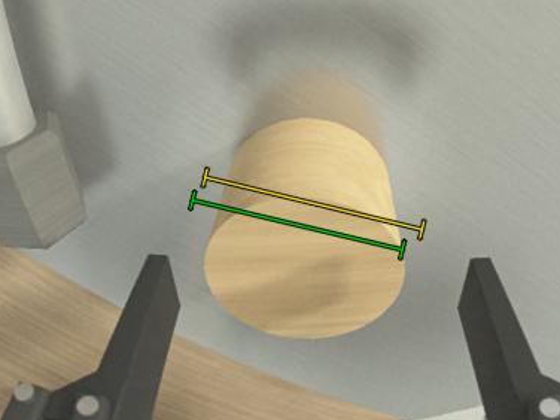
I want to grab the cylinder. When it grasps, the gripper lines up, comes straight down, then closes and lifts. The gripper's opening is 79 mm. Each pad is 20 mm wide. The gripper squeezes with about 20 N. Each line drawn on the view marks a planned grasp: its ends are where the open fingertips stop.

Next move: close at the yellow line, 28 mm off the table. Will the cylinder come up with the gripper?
Yes.
